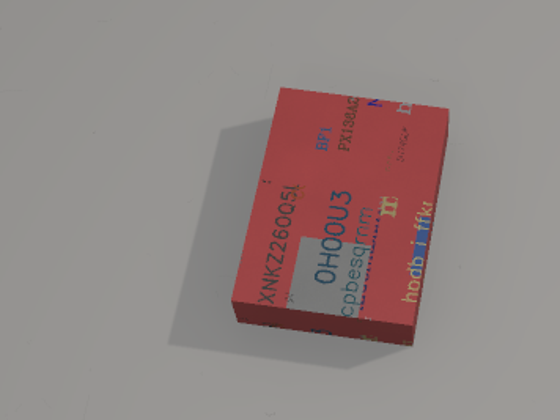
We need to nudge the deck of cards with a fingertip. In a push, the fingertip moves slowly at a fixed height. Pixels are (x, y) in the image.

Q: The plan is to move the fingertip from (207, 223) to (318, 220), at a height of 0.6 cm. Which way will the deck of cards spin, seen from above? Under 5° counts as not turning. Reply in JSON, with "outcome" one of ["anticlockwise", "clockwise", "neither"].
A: {"outcome": "neither"}

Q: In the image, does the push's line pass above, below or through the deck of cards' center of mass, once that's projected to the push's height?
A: Through it

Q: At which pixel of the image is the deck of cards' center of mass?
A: (345, 213)
